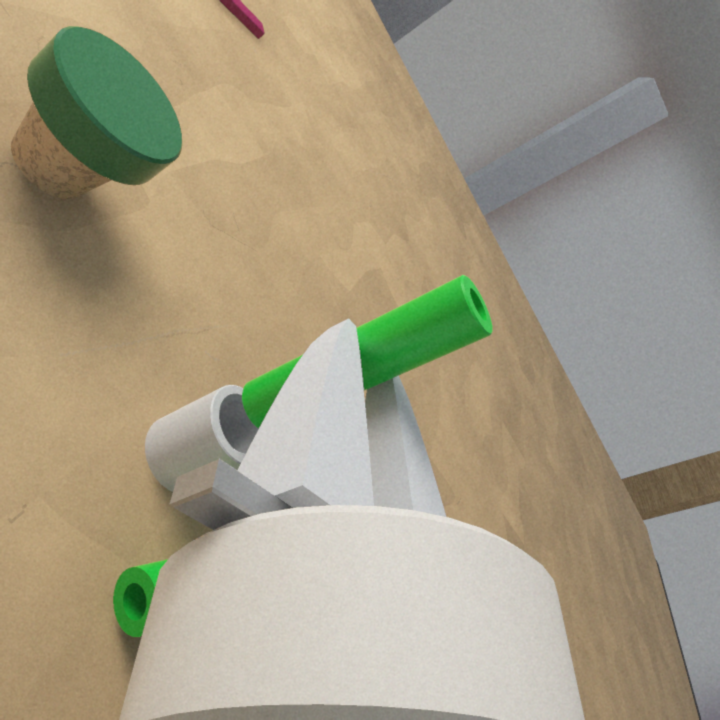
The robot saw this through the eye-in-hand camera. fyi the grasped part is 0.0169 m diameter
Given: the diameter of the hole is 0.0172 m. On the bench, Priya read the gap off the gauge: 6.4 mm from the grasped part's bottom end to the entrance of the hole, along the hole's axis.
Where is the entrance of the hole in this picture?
(243, 424)
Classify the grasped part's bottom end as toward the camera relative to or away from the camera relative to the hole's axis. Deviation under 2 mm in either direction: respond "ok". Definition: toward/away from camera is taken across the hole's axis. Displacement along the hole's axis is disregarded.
Away
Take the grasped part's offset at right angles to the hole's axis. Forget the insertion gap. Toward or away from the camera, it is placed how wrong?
Too far away from the camera
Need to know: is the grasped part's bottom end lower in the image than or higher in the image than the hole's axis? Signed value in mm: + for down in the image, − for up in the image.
-3
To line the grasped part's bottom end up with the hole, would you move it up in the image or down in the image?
Down
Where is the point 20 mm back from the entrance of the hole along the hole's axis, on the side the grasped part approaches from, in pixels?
(293, 401)
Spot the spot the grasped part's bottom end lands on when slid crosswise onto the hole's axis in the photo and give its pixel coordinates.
(259, 417)
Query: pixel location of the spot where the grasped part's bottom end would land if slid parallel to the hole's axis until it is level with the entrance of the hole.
(246, 412)
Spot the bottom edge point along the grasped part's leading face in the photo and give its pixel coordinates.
(272, 430)
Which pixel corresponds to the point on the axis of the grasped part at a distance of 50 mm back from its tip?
(399, 341)
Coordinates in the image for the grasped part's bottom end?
(261, 405)
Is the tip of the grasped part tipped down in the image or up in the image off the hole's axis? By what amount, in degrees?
0.0°
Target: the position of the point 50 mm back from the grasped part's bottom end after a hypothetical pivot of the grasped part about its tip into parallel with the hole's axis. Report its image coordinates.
(399, 341)
